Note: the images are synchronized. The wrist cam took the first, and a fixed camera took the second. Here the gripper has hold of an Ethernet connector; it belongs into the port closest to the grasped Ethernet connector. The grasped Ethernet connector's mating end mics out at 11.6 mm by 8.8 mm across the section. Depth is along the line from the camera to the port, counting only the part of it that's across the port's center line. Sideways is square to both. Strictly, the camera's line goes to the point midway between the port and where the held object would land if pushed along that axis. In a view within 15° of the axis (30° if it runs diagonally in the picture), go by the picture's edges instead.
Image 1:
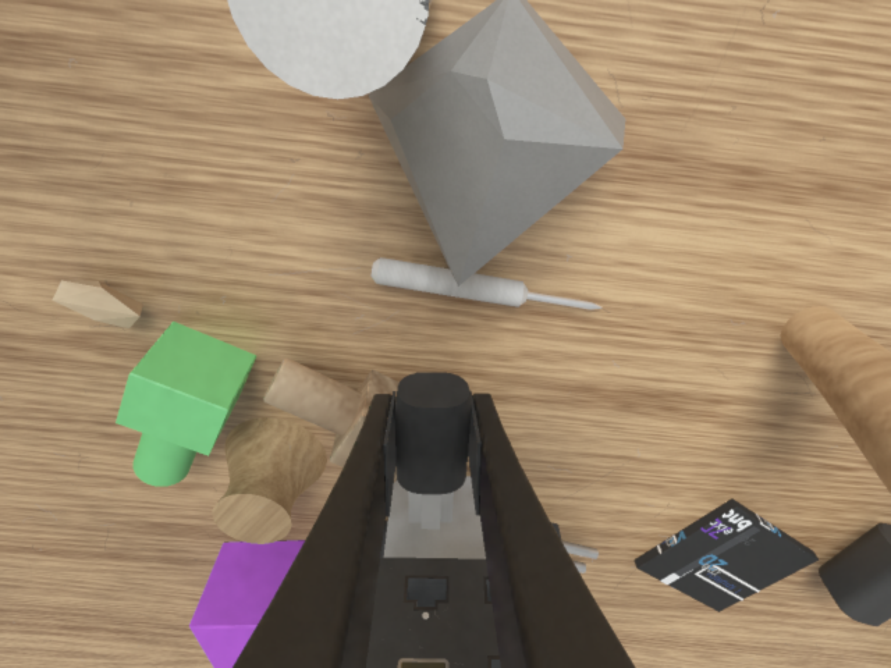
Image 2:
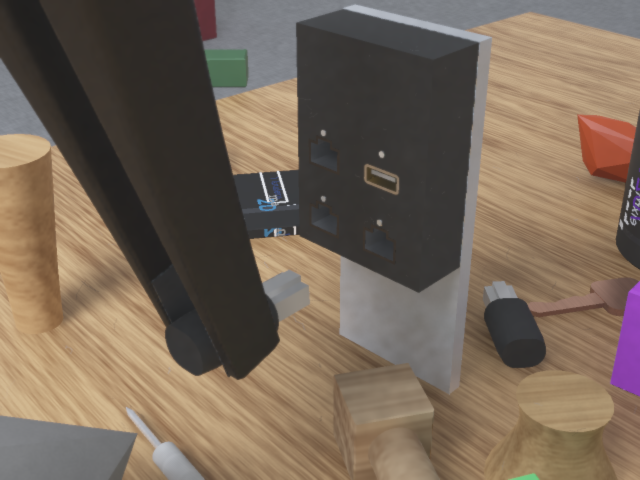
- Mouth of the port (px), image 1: [426, 589]
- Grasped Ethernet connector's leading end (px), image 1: [430, 512]
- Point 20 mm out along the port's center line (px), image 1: [426, 549]
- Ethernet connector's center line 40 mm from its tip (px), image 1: [433, 398]
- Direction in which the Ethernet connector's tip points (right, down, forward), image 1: [-0.03, 0.85, 0.52]
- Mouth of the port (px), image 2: [379, 245]
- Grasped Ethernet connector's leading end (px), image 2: [296, 287]
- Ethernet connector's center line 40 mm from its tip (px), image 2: [191, 346]
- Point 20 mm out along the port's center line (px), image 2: [337, 268]
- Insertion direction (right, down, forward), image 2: [0.70, -0.36, 0.62]
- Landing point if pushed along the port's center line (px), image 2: [376, 244]
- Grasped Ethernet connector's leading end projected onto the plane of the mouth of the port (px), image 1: [431, 589]
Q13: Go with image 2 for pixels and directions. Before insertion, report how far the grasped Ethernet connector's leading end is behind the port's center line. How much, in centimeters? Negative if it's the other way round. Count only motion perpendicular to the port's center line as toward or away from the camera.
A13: 0.10
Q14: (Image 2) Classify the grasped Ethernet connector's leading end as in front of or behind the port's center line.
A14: Behind
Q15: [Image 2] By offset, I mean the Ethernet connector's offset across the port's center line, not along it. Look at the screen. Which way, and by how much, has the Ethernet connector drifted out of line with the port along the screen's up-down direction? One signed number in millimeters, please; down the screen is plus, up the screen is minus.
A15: -0.9 mm
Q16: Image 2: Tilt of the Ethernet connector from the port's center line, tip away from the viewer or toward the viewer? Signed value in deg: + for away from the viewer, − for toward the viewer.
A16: -2.0
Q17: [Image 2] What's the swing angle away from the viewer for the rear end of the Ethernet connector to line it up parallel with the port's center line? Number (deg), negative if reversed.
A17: -2.0
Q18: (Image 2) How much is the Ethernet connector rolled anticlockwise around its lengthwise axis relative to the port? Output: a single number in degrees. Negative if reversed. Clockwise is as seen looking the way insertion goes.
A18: 2.0
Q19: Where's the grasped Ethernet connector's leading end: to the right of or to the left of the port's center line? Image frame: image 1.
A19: Right
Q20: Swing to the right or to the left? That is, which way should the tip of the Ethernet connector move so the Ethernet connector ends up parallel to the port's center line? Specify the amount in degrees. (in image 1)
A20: Right, 1.3°
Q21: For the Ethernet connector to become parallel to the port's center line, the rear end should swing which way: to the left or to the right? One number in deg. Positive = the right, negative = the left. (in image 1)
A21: -1.3
